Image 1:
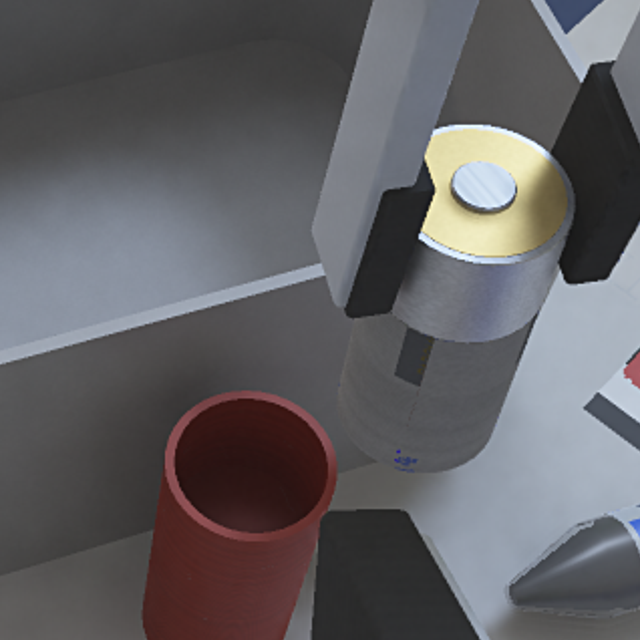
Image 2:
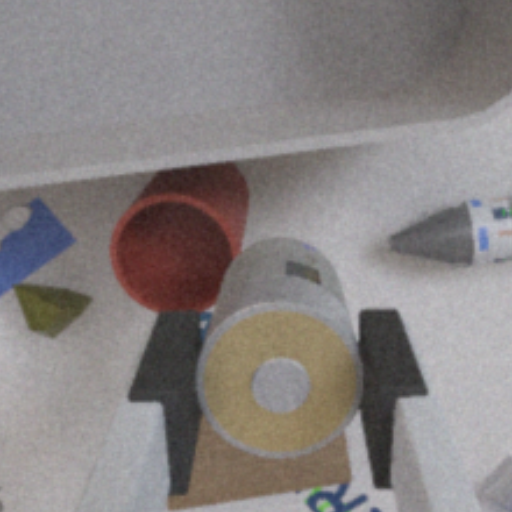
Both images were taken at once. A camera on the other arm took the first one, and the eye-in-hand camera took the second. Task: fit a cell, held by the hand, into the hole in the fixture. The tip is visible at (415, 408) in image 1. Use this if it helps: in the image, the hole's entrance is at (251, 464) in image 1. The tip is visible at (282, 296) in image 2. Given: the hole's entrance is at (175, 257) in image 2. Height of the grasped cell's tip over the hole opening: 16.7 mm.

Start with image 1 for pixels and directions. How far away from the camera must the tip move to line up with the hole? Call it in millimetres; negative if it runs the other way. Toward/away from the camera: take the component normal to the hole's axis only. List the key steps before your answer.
Image 1: tip at (415, 408), hole at (251, 464)
Image 2: tip at (282, 296), hole at (175, 257)
Let g be the gap along the axis, d the offset away from image 1's camera, and s the offset to the right in image 1
s ≈ 23.2 mm
In image 1 it looks 15.0 mm out along the axis: 0.51 g + 0.86 d - 0.07 s = 15.0
In image 2 it looks -1.7 mm out along the axis: 0.32 g - 0.94 d + 0.08 s = -1.7
Solving: g = 16.7 mm, d = 9.5 mm
=> -9.5

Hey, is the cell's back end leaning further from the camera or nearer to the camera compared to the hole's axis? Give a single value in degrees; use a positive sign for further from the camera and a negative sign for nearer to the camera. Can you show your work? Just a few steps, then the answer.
If it were straight, the cell would be seen about 34° from end-on
It's seen about 38° from end-on
Its back end leans 38 - 34 = 4° further from the camera, so its tip points nearer to the camera
=> 4

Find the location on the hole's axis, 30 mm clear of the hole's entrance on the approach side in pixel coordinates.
(275, 367)

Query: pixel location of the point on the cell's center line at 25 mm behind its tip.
(446, 309)

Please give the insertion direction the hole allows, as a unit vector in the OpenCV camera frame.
[-0.07, 0.43, 0.90]

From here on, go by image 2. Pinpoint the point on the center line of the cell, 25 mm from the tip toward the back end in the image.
(281, 332)

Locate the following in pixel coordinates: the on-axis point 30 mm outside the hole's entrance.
(155, 302)

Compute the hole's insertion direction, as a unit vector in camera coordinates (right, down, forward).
[-0.08, -0.41, 0.91]

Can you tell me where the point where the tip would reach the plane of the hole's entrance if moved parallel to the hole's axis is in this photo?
(282, 272)

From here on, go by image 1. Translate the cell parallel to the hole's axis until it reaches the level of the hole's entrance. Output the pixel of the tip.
(395, 459)
